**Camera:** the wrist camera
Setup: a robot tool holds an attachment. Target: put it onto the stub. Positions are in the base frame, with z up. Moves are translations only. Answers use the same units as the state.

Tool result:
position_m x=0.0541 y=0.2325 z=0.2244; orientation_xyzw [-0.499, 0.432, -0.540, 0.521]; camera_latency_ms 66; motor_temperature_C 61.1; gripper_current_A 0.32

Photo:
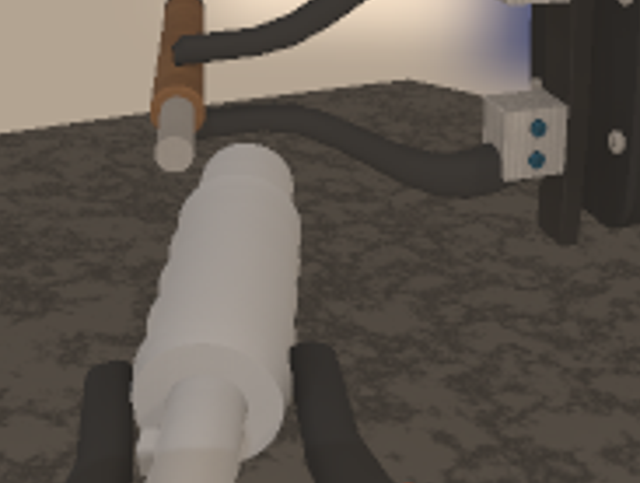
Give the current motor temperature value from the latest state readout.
61.1 C
